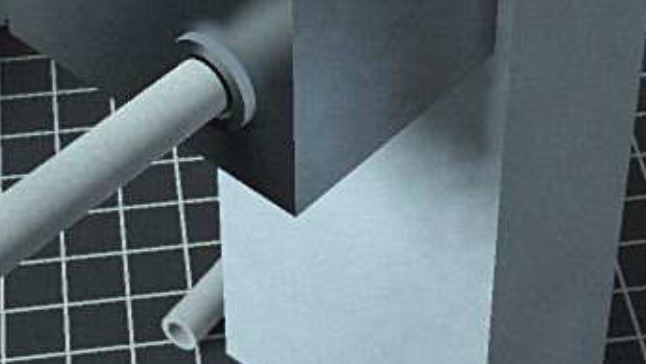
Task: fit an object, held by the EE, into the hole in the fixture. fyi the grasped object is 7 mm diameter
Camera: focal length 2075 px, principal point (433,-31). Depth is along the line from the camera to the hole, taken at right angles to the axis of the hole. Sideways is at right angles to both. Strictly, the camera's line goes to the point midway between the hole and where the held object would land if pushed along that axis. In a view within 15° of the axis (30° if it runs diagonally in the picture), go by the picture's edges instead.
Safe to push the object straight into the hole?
Yes. It's lined up and straight, so guide it straight in.
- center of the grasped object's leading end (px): (204,85)
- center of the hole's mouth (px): (205,86)
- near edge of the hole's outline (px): (220,75)
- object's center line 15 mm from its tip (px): (107,157)
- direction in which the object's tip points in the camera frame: [0.63, -0.48, 0.61]
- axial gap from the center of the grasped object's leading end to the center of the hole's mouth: 0.2 mm
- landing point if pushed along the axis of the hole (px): (205,85)
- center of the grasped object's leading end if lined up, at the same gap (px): (204,86)
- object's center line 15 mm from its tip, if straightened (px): (107,156)
